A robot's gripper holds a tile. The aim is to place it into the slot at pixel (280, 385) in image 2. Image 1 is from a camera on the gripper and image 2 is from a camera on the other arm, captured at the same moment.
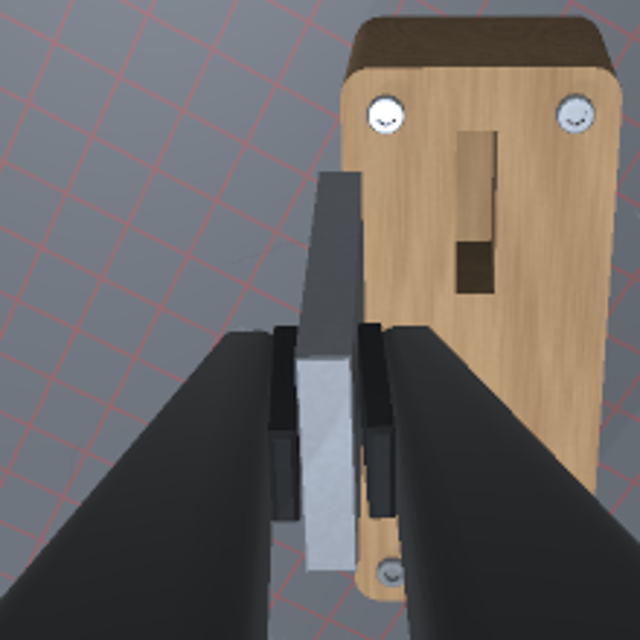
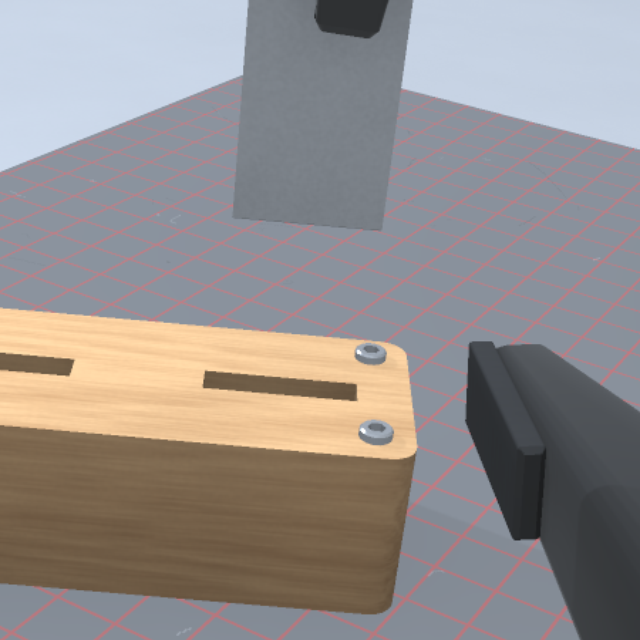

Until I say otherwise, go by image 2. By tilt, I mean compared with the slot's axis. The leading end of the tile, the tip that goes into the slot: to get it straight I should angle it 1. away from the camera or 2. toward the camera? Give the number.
2

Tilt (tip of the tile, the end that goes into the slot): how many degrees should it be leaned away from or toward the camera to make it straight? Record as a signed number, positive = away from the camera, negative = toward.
-2°

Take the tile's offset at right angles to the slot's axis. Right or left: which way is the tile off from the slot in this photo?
It's off to the right.

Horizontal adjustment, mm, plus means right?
-1.3 mm

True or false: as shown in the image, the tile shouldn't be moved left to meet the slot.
False

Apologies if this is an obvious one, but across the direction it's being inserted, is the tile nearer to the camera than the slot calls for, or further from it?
further
